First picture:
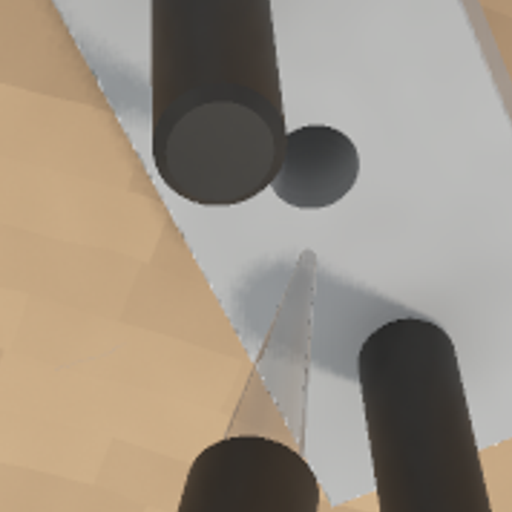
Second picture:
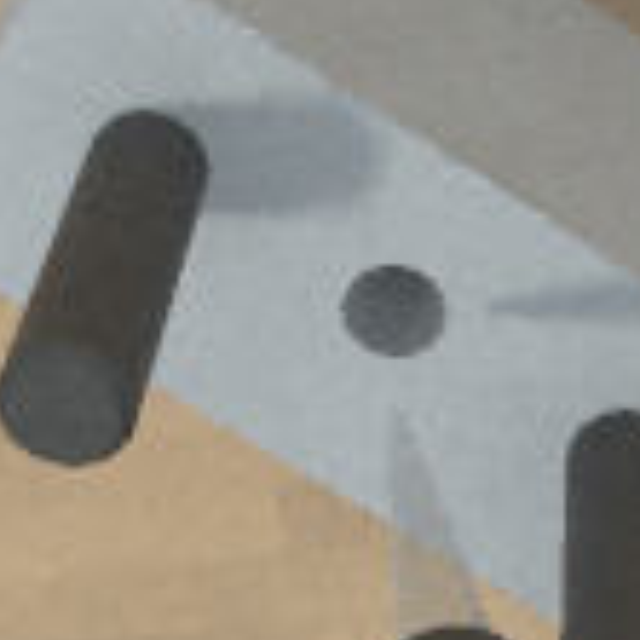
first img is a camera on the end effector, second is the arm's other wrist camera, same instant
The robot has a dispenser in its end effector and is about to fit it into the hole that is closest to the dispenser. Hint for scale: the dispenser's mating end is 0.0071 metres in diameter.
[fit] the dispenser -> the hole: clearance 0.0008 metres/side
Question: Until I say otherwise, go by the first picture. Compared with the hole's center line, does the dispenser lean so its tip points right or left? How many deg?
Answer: right, 10°
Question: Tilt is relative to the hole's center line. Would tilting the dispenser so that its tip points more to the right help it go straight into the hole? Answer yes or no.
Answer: no
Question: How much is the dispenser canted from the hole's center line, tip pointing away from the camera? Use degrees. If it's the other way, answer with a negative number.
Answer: 4
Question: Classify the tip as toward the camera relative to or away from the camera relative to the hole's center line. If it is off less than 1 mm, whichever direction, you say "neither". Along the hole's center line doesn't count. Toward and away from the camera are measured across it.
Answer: neither
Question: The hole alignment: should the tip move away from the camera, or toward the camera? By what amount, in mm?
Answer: away, 0.5 mm
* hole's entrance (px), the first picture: (313, 167)
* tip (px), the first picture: (308, 256)
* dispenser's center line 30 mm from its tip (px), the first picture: (264, 441)
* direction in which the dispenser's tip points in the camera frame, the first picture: [0.21, -0.62, 0.76]
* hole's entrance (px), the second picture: (394, 311)
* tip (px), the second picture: (396, 415)
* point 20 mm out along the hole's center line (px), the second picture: (374, 442)
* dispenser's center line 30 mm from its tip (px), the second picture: (440, 630)
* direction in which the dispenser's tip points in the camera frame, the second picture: [-0.10, -0.49, 0.87]
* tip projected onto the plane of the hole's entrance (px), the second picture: (411, 306)
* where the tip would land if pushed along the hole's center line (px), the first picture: (296, 165)
